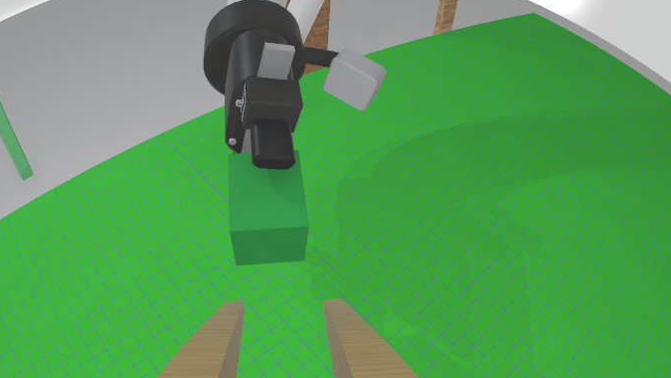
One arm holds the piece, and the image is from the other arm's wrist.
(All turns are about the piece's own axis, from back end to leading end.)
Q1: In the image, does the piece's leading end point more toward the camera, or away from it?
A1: Toward

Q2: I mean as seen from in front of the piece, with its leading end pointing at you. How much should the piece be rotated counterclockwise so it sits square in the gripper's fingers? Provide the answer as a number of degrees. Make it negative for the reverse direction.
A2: -11

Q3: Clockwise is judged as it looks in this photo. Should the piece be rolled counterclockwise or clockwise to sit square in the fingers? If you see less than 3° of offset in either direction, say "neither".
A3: Clockwise
